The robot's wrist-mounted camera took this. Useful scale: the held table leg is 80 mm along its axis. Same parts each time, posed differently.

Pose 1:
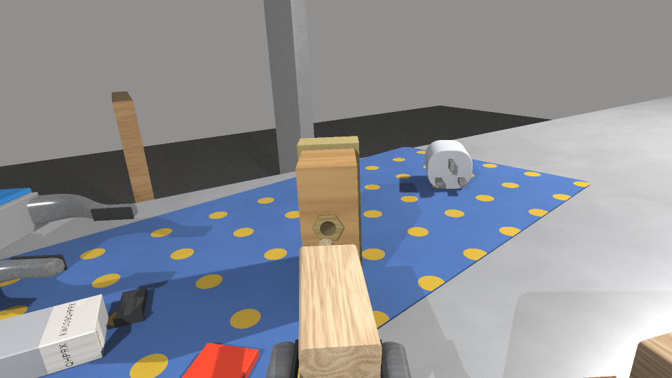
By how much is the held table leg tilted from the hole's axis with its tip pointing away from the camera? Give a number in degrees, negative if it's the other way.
-1

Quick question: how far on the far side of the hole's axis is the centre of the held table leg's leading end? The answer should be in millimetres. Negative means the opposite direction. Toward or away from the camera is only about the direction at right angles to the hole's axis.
2

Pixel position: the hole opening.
[328, 228]

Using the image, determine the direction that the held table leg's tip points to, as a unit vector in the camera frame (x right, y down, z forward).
[-0.09, -0.34, 0.94]

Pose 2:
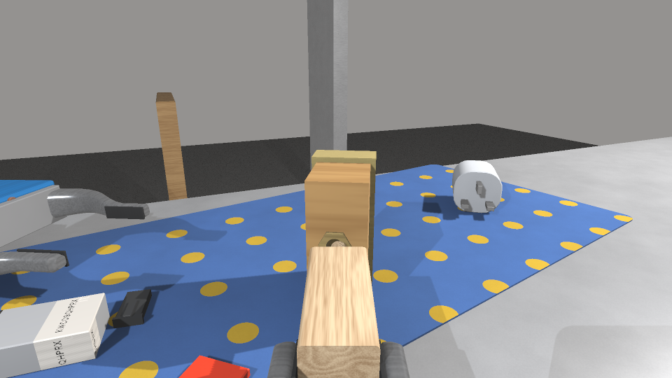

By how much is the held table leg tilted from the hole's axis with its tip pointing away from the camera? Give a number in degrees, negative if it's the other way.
0

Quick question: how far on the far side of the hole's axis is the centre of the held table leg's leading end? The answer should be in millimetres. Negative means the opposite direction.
-1

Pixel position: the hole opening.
[334, 246]

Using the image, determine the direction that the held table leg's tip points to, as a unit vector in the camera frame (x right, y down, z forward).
[0.00, -0.32, 0.95]

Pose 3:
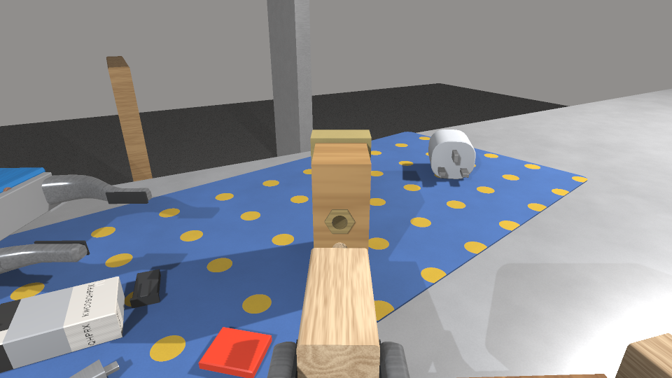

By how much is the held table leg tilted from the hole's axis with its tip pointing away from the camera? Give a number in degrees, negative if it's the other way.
5

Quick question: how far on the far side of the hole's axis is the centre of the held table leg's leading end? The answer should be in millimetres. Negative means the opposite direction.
3

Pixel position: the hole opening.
[339, 222]

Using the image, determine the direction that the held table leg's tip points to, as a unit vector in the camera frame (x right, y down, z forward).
[0.01, -0.31, 0.95]

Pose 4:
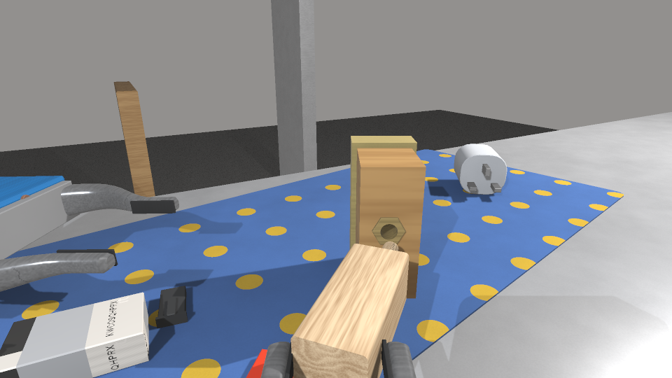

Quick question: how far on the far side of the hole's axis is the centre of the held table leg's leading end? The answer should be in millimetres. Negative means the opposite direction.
4

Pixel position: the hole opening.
[389, 231]

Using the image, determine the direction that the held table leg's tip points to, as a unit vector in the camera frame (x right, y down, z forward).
[0.35, -0.33, 0.87]

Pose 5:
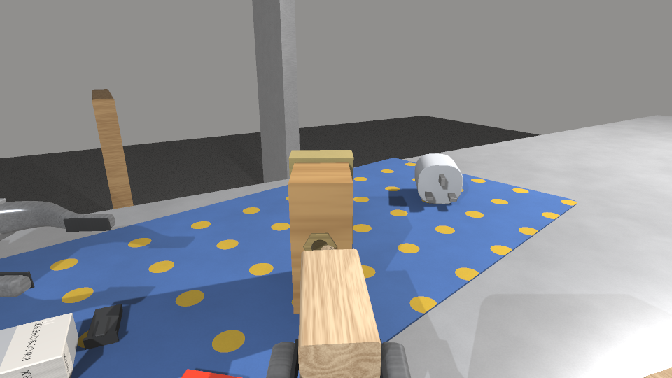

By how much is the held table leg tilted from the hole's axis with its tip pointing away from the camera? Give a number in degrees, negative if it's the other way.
1

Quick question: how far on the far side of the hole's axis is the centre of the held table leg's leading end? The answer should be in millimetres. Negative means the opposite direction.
1

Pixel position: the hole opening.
[320, 247]

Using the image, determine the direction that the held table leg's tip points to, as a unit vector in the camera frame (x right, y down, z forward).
[-0.07, -0.29, 0.95]

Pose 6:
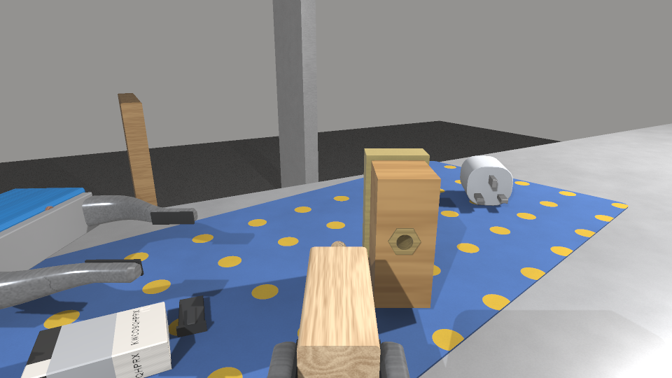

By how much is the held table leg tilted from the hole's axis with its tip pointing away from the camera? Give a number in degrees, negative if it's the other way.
-2

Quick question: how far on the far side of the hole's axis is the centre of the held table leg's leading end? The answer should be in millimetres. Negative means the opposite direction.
-7

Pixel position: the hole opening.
[404, 242]

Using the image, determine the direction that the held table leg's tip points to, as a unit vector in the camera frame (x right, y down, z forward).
[0.00, -0.32, 0.95]
